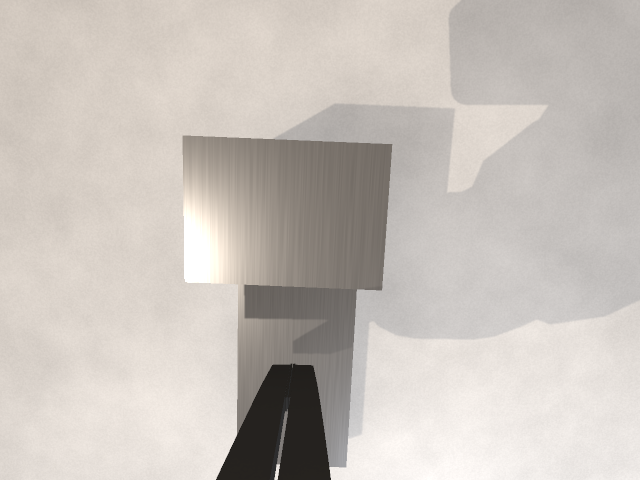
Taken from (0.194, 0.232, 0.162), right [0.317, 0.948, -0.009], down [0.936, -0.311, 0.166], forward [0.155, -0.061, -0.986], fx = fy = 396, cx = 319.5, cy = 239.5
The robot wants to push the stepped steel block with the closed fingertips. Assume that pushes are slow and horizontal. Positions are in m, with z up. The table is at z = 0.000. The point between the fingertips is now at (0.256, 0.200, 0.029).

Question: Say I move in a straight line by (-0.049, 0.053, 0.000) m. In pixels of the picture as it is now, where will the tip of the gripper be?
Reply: (396, 193)

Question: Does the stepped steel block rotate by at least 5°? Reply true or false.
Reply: true

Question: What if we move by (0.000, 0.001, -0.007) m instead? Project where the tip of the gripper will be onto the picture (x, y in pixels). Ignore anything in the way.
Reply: (296, 359)
